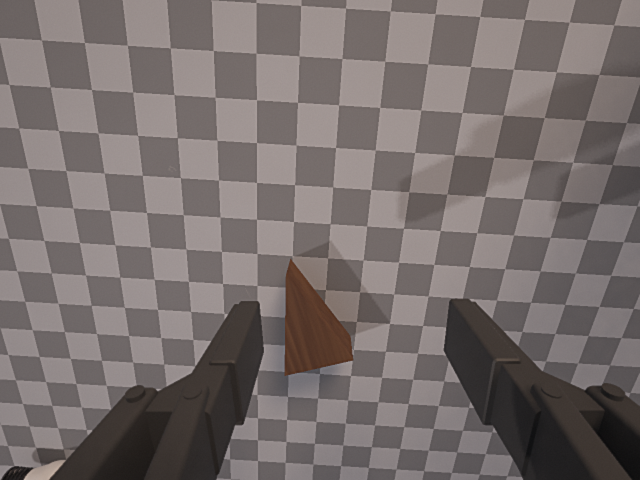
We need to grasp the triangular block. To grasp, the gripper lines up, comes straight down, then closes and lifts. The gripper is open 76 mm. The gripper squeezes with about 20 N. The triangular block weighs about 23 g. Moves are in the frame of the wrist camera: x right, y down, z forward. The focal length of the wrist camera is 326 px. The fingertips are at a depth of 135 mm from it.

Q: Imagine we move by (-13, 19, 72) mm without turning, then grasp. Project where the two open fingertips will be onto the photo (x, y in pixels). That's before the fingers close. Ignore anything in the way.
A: (262, 326) and (381, 325)

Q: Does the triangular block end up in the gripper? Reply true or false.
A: true
